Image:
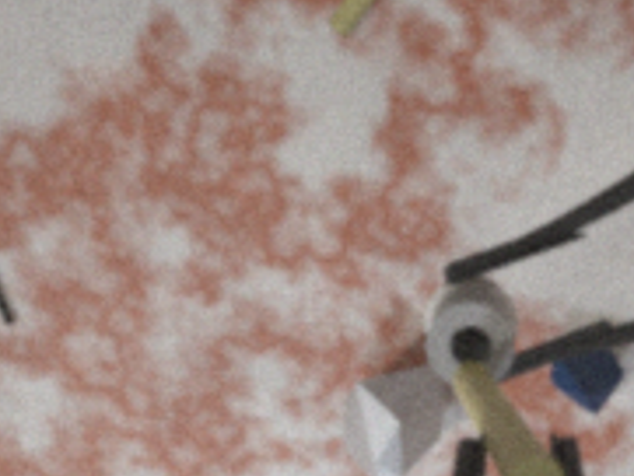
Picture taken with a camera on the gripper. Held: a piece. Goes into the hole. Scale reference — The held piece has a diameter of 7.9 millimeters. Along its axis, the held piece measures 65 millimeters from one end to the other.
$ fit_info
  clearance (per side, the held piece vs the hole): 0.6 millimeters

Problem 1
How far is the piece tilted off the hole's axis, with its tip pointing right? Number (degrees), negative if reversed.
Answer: -8

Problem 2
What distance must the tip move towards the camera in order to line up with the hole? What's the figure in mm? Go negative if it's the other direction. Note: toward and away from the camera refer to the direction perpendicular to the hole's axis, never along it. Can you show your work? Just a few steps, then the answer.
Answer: Tip at (471, 379), hole at (471, 346)
Gap along the axis ≈ 0.8 mm
Pushed straight in, it lands at (471, 378)
Its miss has a component of 31.7 px farther from the camera
Scale that way ≈ 4.48 px/mm
Offset = 31.7 / 4.48 = 7.1 mm
Answer: 7.1

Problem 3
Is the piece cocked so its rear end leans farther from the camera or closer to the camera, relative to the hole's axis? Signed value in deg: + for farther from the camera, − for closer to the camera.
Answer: -5
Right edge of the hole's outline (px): (492, 347)
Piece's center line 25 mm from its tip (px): (489, 409)
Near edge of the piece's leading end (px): (471, 361)
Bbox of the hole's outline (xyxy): [449, 325, 492, 367]
